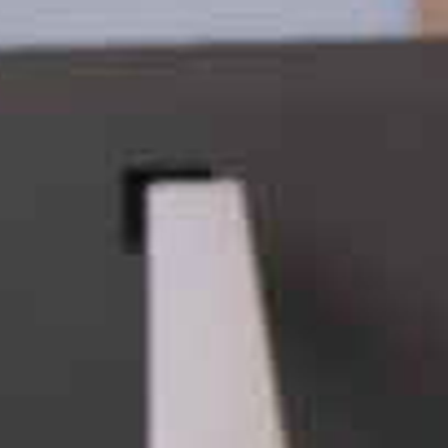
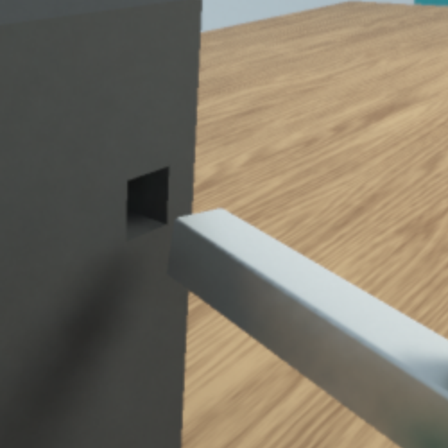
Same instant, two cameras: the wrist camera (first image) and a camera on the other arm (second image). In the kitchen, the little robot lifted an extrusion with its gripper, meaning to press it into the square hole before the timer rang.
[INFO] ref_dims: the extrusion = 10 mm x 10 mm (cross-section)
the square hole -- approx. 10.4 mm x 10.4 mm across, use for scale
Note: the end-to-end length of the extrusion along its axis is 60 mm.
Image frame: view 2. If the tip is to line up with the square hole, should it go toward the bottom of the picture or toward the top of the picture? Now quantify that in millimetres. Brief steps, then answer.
Tip at (195, 241), square hole at (147, 203)
Gap along the axis ≈ 8.9 mm
Pushed straight in, it lands at (150, 225)
Its miss has a component of 20.2 px toward the bottom of the picture
Scale that way ≈ 6.12 px/mm
Offset = 20.2 / 6.12 = 3.3 mm
So: 3.3 mm up

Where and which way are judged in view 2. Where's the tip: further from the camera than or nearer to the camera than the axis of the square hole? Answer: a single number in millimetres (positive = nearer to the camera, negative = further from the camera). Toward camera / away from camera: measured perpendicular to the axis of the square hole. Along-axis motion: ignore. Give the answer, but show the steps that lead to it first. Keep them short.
View 2: tip at (195, 241), square hole at (147, 203)
View 1: tip at (196, 225), square hole at (166, 210)
Let g be the gap along the axis, d the offset away from view 2's camera, and s the offset downward in view 2
s ≈ 3.3 mm
In view 2 it looks 8.8 mm out along the axis: 0.81 g + 0.59 d - 0.01 s = 8.8
In view 1 it looks 0.6 mm out along the axis: 0.31 g - 0.94 d + 0.13 s = 0.6
Solving: g = 8.9 mm, d = 2.8 mm
So: -2.8

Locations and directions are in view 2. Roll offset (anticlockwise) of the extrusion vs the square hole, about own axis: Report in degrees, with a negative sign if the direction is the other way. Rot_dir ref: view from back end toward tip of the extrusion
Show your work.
Across its tip, its midline runs from (190, 269) to (199, 212)
Matched to the square hole, that would run from (191, 269) to (199, 213)
So it's rolled about 1° clockwise
So: -1

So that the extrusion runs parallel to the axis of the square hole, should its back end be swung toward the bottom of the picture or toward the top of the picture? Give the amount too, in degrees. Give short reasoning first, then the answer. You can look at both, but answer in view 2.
Tip at (195, 241)
30 mm back along its center line: (356, 347)
If it were straight, that would be at (388, 311)
The difference has a component of 44.5 px toward the bottom of the picture
At about 7.94 px/mm, that's 44.5 / 7.94 = 5.6 mm
Its back end leans asin(5.6 / 30) = 11° that way, so its tip points toward the top of the picture
So: 11° up

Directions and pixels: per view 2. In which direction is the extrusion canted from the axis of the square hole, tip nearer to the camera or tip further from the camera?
Further
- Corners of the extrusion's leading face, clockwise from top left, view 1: (149, 186), (242, 182), (242, 263), (151, 268)
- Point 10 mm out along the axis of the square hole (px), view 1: (157, 237)
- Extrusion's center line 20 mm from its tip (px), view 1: (206, 334)
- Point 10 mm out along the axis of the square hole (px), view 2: (198, 220)
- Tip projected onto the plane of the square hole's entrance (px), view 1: (202, 201)
